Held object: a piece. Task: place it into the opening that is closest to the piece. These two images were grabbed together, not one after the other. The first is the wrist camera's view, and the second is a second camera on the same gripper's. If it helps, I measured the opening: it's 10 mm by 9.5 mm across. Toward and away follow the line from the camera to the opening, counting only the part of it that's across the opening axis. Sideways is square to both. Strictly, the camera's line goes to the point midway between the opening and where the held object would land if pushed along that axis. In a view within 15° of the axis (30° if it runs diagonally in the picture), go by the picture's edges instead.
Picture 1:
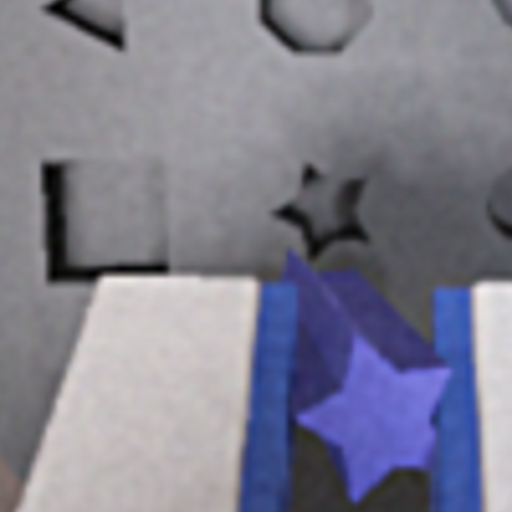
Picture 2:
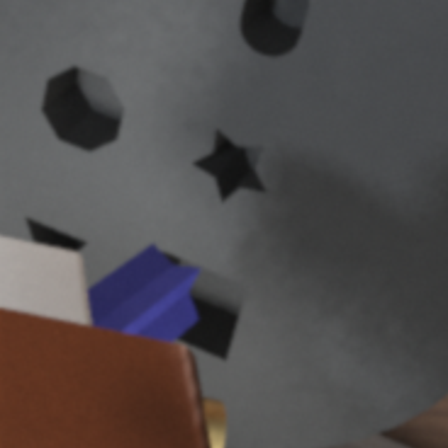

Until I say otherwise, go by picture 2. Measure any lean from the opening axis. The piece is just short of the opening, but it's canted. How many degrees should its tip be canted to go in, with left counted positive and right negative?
+5.6°

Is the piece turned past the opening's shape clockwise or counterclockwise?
clockwise

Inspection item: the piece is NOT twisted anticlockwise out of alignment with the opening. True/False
True

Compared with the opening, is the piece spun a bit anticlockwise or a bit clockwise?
clockwise

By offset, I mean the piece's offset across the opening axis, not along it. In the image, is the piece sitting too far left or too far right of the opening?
Right

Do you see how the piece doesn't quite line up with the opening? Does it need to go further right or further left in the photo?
It needs to go further left.

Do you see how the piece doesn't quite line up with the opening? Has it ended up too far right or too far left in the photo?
It's ended up too far right.

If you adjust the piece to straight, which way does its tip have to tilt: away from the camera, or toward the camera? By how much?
Toward the camera, 7.4 degrees

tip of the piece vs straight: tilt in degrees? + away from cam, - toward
+7.4°

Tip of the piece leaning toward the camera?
No
